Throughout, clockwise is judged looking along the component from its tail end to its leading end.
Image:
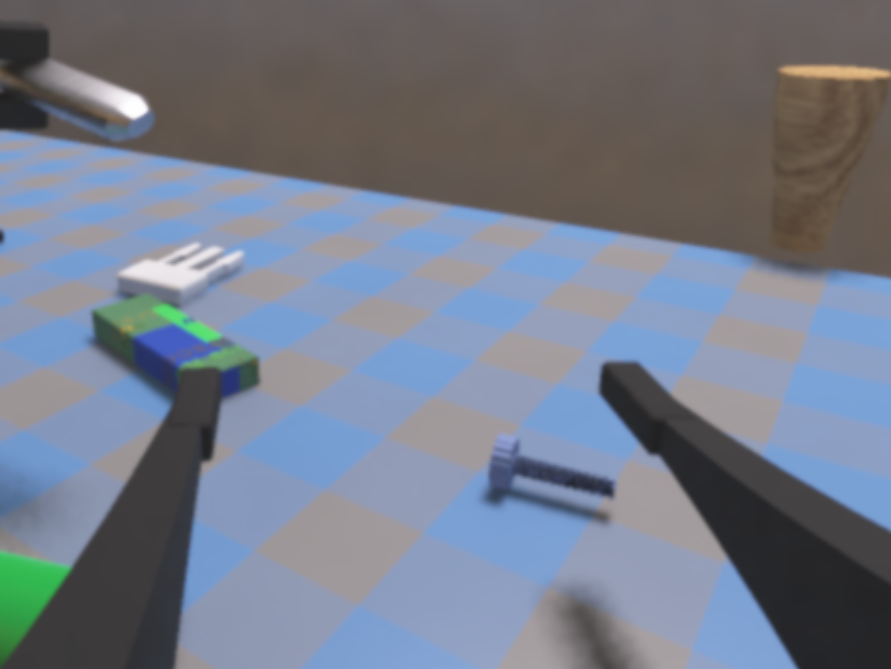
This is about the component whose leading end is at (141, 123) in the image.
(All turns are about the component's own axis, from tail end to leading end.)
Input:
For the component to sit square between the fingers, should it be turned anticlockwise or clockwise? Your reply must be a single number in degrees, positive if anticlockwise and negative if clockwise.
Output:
15
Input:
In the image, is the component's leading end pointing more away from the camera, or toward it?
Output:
toward
